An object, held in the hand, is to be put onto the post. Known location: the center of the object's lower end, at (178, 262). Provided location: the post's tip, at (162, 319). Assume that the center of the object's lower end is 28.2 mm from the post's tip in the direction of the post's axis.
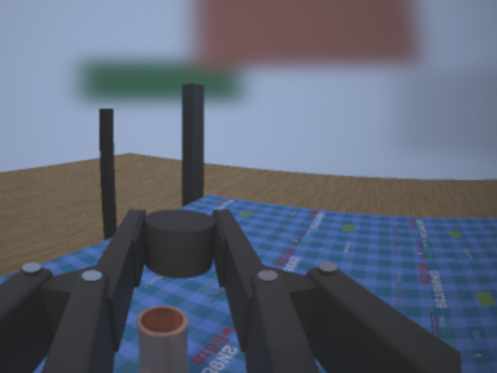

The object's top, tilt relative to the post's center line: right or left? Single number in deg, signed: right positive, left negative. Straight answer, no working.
2
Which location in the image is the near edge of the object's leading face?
(179, 279)
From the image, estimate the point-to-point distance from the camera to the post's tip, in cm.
13.7 cm
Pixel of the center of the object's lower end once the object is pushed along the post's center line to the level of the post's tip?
(178, 317)
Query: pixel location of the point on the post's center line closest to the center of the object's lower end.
(160, 264)
